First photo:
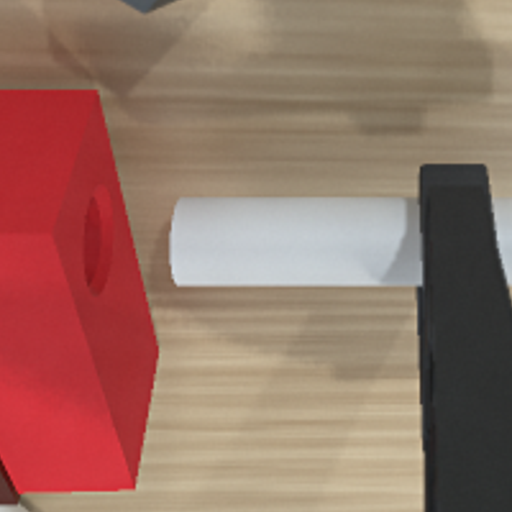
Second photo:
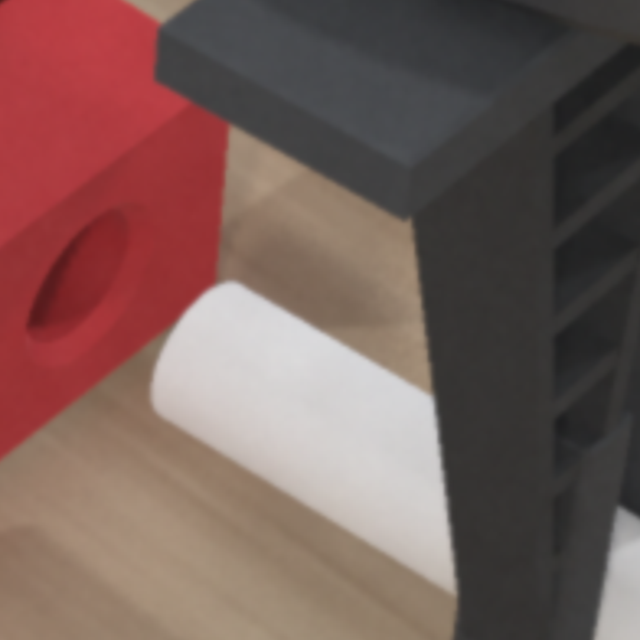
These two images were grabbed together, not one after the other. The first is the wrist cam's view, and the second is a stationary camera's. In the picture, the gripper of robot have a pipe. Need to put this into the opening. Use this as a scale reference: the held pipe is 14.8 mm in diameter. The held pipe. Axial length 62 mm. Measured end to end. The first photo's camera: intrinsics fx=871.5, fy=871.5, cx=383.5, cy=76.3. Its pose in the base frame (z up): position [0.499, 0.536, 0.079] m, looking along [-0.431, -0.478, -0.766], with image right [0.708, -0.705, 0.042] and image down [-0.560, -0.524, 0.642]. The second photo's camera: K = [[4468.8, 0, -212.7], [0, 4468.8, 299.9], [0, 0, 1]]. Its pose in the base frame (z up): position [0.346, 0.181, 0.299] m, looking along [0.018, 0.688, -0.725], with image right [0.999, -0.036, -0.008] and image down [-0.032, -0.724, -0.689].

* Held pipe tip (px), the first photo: [180, 240]
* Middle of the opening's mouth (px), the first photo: [99, 239]
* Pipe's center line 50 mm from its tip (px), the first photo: [473, 240]
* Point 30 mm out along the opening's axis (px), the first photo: [275, 237]
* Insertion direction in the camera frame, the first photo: [-1.00, 0.00, -0.05]
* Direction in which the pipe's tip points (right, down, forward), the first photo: [-1.00, 0.00, 0.00]
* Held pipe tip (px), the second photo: [200, 350]
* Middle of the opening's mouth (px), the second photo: [90, 285]
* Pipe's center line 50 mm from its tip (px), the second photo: [626, 605]
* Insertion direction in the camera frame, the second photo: [-0.71, -0.51, 0.49]
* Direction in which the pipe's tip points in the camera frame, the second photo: [-0.73, -0.46, 0.50]
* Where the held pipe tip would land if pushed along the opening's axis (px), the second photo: [93, 278]
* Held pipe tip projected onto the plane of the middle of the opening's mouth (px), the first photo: [98, 241]

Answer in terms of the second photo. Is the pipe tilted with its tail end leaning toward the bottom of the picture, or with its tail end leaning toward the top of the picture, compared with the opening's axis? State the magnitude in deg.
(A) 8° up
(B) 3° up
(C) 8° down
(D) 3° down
B

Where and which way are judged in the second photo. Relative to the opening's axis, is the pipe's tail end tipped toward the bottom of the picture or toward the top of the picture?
Up

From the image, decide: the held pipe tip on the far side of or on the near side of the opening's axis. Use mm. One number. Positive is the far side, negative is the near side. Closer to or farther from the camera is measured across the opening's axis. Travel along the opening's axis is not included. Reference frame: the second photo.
-0.4

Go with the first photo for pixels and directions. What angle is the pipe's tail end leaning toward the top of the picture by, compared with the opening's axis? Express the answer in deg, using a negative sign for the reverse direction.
-1
